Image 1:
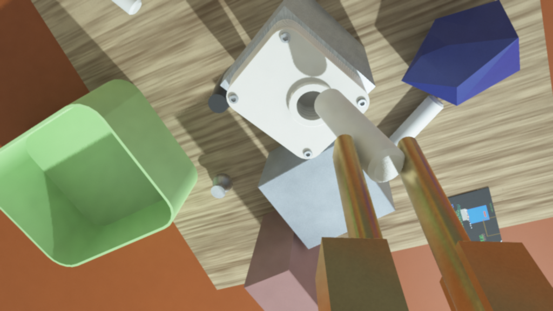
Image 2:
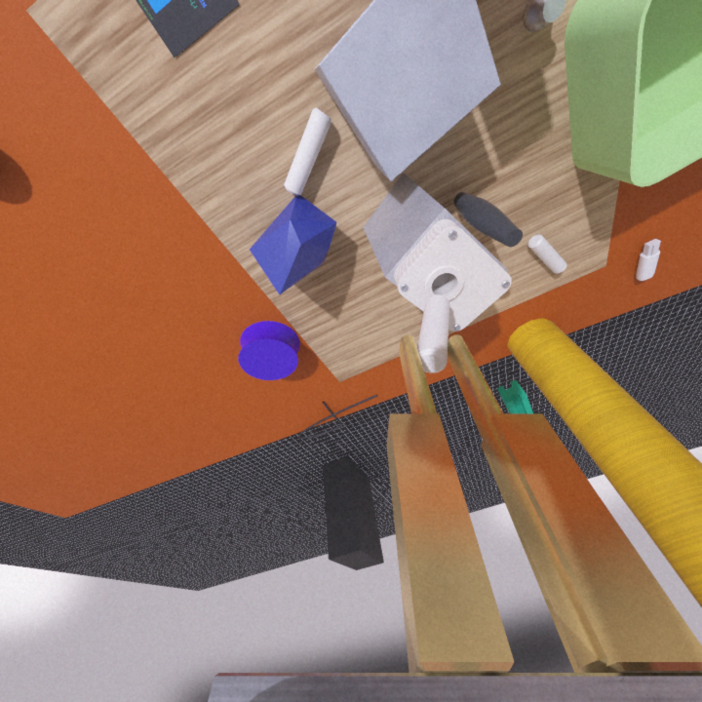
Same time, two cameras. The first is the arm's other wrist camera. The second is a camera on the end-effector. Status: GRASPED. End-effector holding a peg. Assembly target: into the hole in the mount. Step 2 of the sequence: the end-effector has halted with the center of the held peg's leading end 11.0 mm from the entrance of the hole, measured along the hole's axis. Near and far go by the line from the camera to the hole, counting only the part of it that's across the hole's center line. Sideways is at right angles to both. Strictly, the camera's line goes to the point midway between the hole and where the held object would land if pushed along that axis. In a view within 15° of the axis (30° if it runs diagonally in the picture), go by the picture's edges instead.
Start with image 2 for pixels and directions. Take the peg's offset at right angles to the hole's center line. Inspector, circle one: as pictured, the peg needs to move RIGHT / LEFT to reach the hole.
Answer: Right

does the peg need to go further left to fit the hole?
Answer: no

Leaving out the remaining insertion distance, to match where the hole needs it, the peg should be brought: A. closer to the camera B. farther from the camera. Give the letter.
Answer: A

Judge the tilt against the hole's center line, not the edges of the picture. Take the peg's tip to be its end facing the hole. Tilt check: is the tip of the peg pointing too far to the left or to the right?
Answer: right

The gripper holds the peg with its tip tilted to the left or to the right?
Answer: The tip is tilted to the right.
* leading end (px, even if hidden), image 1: [327, 101]
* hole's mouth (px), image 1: [312, 106]
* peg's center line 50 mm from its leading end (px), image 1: [375, 153]
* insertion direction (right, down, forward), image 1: [0.03, -0.55, 0.84]
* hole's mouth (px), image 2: [444, 285]
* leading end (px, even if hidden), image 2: [437, 304]
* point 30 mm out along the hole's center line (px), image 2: [458, 307]
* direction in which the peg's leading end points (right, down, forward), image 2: [0.27, -0.60, 0.75]
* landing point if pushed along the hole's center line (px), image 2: [433, 296]
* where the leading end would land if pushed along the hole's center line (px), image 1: [325, 92]

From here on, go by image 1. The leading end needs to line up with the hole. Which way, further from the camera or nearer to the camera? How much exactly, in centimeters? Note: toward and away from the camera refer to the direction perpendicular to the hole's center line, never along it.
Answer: further, 0.7 cm

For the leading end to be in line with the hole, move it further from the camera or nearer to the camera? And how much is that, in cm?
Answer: further, 0.7 cm

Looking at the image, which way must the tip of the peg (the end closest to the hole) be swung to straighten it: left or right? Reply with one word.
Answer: right

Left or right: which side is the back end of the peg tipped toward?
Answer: Right
